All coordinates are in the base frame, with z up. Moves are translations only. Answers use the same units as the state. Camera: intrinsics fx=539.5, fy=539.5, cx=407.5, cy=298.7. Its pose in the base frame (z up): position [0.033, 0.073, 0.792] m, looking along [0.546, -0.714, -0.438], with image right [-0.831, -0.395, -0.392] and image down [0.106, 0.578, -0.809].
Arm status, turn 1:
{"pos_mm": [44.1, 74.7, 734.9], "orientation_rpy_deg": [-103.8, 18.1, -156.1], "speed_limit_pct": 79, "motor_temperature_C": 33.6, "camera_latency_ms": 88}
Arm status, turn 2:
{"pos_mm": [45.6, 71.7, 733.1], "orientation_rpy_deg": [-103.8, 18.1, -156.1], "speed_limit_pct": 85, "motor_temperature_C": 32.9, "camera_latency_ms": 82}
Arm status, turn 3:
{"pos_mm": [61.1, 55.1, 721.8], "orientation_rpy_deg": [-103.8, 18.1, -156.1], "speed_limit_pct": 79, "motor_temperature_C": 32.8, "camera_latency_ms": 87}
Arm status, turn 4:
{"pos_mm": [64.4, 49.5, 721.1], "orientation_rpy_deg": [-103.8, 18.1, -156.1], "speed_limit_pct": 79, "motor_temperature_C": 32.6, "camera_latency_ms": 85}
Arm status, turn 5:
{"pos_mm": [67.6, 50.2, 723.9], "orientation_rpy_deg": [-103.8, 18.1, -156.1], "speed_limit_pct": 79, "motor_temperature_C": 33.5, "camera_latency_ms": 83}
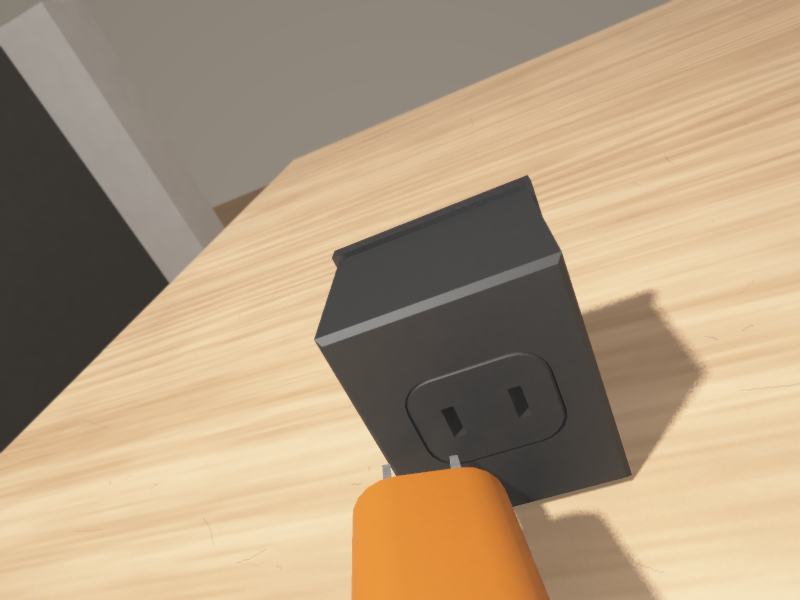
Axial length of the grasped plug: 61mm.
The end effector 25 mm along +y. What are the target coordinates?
[67.6, 75.2, 723.9]
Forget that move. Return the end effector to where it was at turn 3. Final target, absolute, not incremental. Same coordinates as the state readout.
[61.1, 55.1, 721.8]
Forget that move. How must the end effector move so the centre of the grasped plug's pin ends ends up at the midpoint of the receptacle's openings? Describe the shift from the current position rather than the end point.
[-13.0, -9.3, 6.8]
